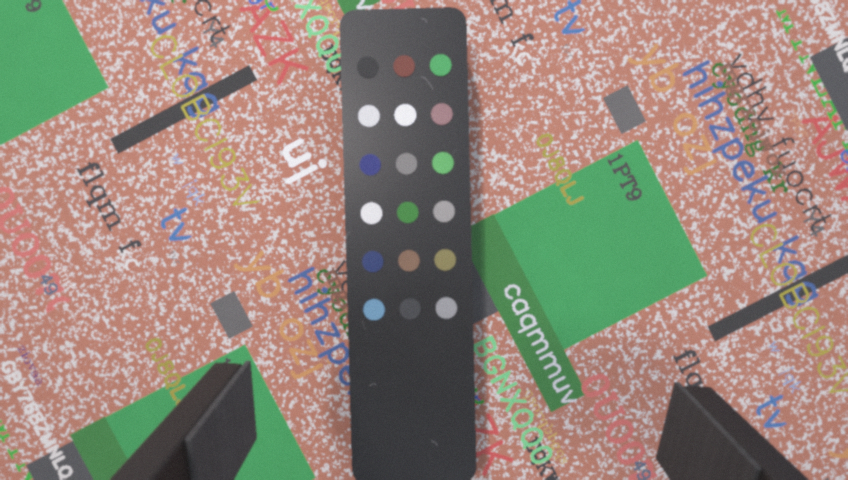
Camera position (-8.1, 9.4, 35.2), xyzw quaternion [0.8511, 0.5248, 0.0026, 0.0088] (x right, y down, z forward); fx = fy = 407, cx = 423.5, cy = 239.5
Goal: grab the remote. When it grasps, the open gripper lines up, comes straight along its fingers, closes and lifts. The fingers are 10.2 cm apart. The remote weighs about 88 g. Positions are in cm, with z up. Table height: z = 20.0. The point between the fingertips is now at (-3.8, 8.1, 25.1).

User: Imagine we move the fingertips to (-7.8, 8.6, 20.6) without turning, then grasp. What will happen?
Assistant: It's held firmly, and lifts cleanly.

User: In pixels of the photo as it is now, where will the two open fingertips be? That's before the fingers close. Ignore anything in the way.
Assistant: (268, 244) and (552, 258)

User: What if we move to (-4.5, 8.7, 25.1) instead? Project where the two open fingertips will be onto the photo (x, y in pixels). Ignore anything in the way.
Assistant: (264, 365) and (674, 385)
